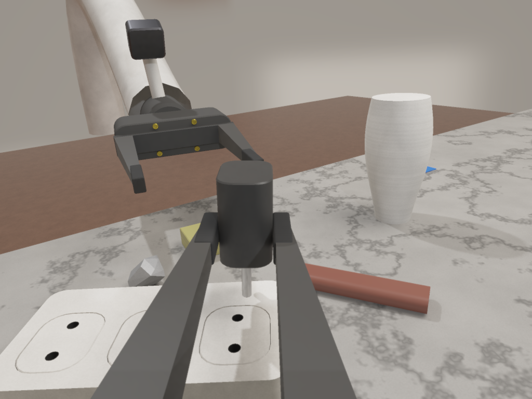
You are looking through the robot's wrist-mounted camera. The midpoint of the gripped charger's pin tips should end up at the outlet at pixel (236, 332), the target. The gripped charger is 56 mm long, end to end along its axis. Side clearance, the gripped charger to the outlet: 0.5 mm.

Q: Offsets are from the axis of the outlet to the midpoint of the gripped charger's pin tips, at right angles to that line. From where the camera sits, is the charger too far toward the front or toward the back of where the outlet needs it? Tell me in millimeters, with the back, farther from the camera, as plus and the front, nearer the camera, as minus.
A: +22.0 mm
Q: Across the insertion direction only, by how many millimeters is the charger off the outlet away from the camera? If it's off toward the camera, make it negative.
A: +22.0 mm
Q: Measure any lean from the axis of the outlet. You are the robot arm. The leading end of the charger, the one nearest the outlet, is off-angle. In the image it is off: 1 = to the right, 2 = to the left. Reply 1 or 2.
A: 2
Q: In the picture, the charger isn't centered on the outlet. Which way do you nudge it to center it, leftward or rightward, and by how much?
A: Leftward, 7.4 mm
